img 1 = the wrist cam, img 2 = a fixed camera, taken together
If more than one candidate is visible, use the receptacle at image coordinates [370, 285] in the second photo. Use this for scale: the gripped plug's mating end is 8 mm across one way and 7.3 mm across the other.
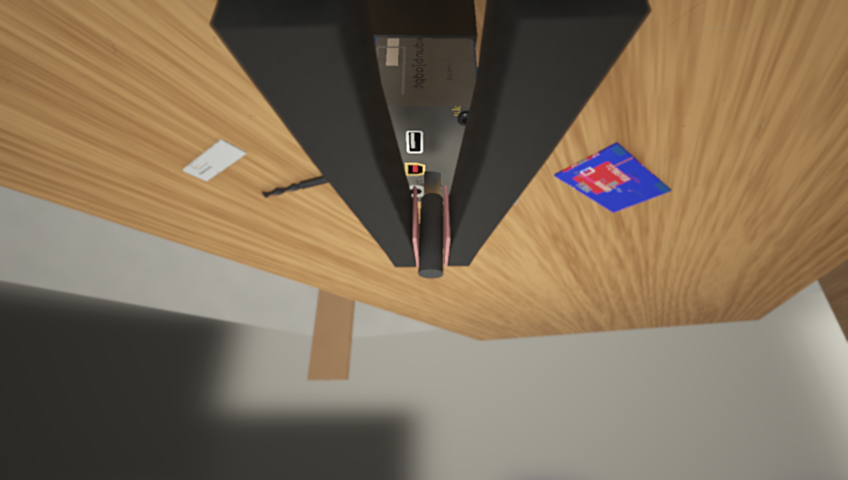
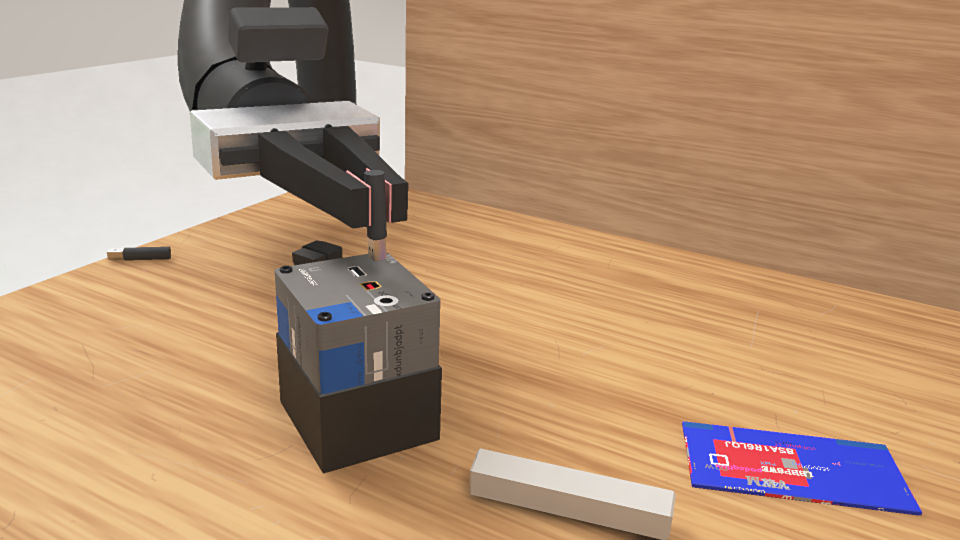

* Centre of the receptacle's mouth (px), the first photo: (415, 169)
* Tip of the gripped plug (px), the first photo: (432, 176)
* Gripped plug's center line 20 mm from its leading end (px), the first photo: (431, 215)
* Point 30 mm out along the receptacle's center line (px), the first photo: (414, 225)
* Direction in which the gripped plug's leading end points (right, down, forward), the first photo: [0.02, -0.90, 0.44]
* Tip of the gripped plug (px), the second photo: (377, 258)
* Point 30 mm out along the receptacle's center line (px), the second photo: (370, 231)
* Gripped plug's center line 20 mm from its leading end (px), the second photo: (376, 222)
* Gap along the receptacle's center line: 10.3 mm
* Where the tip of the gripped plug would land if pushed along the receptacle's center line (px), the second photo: (378, 276)
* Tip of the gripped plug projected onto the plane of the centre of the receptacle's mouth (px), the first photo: (432, 157)

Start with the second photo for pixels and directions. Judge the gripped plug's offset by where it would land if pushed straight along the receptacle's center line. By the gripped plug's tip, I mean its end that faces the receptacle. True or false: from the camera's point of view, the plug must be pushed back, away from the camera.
False

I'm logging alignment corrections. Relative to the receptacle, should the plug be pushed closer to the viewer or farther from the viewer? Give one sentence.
It should be pushed closer to the viewer.

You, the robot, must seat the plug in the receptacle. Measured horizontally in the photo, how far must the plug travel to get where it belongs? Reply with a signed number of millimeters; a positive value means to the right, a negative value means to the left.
-3.8 mm

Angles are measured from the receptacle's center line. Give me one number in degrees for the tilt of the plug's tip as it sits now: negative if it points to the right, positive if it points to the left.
-2°

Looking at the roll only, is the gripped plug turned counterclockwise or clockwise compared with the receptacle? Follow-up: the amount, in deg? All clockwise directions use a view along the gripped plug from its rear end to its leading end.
2° counterclockwise

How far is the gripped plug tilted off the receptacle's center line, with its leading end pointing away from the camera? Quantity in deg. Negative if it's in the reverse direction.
-1

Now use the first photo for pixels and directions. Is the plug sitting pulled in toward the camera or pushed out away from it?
Pulled in toward the camera, 9.3 mm.

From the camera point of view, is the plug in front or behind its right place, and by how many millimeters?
In front, 9.3 mm
